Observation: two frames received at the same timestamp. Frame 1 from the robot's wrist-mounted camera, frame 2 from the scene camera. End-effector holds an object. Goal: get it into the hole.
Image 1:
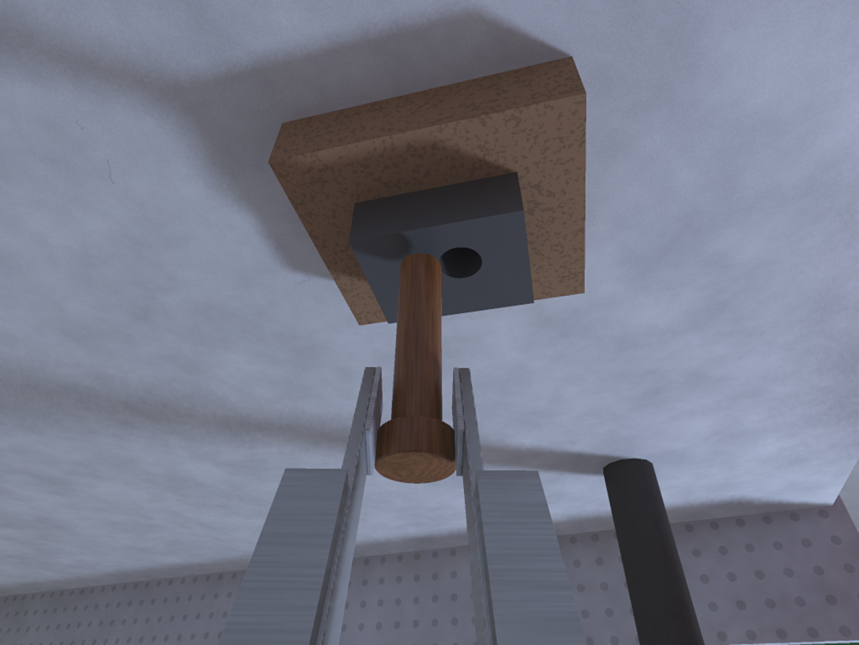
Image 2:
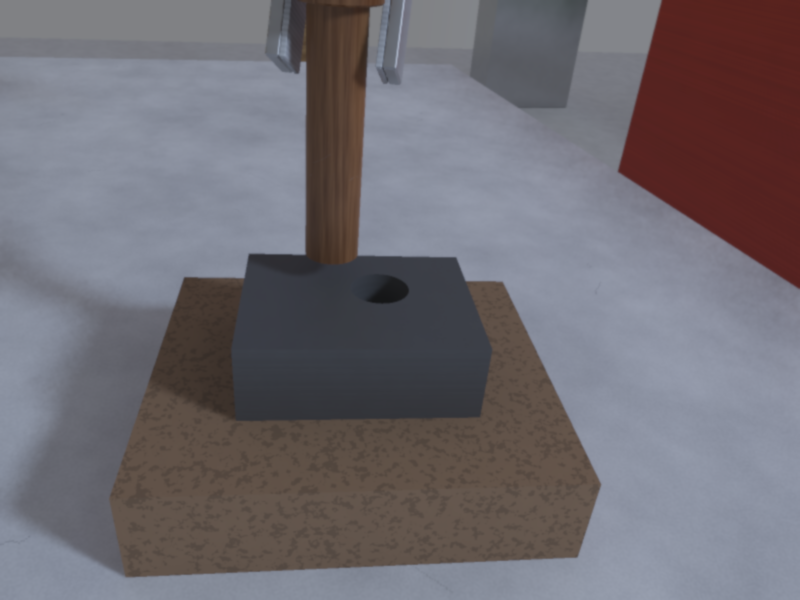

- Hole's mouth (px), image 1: [460, 263]
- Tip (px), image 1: [420, 268]
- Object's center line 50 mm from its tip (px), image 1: [417, 374]
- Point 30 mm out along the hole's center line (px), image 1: [462, 319]
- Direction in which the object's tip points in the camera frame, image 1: [0.01, -0.78, 0.62]
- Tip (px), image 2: [331, 252]
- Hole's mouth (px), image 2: [379, 288]
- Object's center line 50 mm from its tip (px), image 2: [336, 86]
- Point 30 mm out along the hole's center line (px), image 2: [386, 196]
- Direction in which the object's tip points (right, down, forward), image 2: [-0.08, 0.86, 0.51]
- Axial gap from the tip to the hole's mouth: 7.8 mm
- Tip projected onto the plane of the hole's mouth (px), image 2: [331, 274]
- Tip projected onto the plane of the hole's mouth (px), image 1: [421, 254]

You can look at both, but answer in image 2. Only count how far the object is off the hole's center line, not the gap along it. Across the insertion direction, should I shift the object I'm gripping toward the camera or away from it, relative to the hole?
I should shift it toward the camera.

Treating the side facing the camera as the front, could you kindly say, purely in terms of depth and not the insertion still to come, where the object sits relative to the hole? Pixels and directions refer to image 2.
Behind it

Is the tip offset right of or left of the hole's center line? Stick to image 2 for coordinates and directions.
Left

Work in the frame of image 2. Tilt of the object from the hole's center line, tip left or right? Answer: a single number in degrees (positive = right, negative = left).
0
